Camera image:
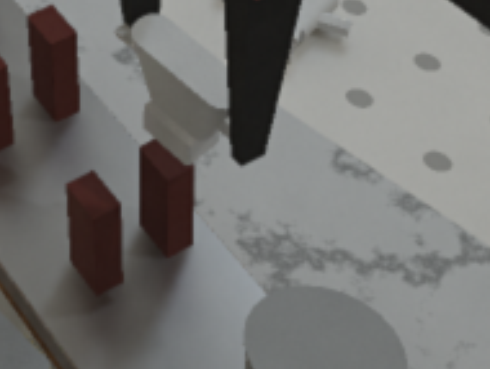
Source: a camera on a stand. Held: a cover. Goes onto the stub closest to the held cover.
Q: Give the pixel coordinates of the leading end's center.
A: (180, 134)
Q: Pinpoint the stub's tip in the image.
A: (166, 156)
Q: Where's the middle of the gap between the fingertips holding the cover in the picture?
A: (193, 99)
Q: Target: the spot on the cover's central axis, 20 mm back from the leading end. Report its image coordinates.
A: (184, 98)
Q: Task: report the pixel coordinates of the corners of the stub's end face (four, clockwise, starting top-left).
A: (138, 146), (165, 132), (195, 166), (167, 180)
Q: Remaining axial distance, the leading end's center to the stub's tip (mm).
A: 15 mm
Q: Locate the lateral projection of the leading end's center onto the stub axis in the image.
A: (166, 128)
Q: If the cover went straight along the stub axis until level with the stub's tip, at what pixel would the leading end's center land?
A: (180, 162)
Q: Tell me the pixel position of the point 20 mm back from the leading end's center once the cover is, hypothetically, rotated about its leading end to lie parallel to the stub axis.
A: (180, 94)
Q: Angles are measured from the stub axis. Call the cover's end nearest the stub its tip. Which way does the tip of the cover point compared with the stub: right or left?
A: Left
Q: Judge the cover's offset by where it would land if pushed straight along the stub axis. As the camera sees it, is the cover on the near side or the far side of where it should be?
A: the near side
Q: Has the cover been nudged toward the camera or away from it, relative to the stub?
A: Toward it
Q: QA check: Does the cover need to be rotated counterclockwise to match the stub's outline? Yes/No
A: No
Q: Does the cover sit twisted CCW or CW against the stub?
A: It sits twisted 10° CCW.
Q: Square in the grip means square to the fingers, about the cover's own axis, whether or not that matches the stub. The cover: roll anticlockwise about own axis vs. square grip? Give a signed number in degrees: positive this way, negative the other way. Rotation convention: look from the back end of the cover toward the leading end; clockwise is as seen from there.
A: 10
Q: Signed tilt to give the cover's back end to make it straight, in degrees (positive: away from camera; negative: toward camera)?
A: +4°
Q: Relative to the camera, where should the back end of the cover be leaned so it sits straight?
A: Away from the camera
